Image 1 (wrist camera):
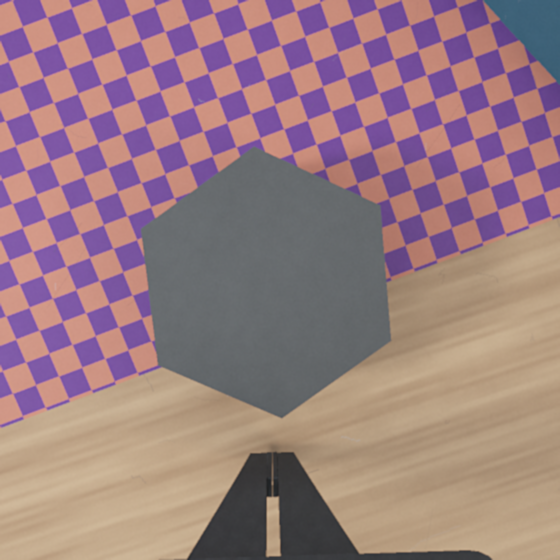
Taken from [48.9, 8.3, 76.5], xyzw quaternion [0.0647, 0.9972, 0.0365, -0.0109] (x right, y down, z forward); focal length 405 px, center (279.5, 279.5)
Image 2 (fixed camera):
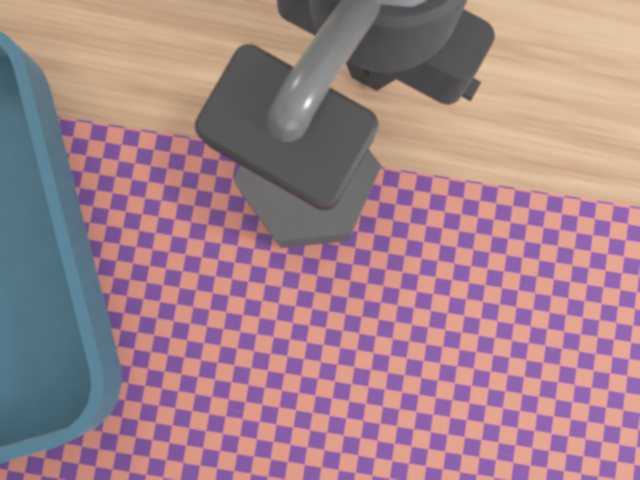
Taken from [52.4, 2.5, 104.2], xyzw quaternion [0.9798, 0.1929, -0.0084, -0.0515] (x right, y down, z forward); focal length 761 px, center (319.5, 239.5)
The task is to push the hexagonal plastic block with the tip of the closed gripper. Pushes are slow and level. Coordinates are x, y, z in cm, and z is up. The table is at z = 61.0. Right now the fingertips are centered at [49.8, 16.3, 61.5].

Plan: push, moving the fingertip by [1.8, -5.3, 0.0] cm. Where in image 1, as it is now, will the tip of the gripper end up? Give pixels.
[205, 332]

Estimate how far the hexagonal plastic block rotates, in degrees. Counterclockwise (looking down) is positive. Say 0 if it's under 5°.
-14

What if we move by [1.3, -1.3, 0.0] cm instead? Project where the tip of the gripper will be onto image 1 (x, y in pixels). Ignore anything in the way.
[233, 431]
